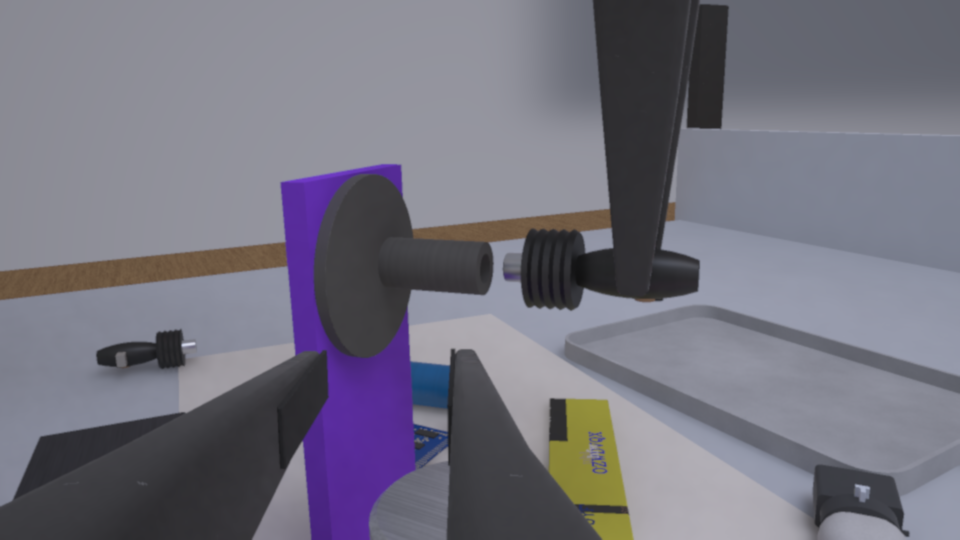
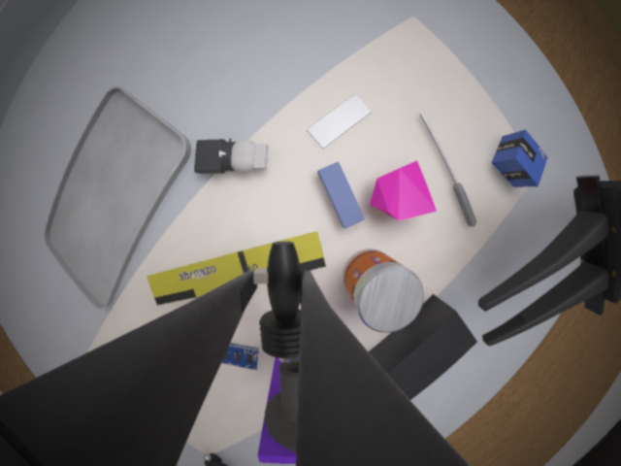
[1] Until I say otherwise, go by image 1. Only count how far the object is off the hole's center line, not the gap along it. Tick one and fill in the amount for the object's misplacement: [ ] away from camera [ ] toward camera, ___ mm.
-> Away from camera, 3.9 mm
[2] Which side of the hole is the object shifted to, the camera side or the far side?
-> The far side, 3.9 mm.
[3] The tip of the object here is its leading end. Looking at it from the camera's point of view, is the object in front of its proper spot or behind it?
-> behind
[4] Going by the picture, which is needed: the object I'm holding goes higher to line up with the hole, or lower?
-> lower
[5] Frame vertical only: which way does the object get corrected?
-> Toward the bottom
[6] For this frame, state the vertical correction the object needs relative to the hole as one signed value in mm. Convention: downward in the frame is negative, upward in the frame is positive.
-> -1.0 mm
